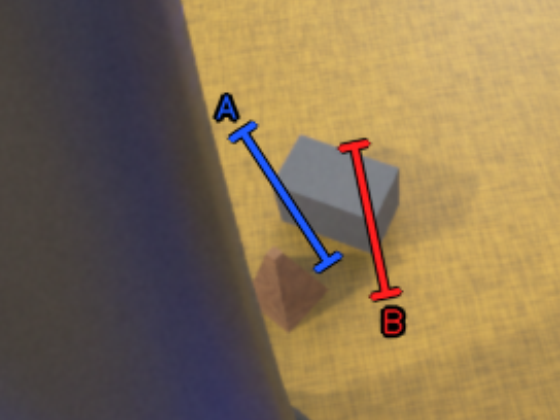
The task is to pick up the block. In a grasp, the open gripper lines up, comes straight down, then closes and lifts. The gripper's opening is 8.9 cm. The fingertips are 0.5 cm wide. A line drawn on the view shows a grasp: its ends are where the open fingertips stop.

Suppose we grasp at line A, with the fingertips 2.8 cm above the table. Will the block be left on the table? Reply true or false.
true
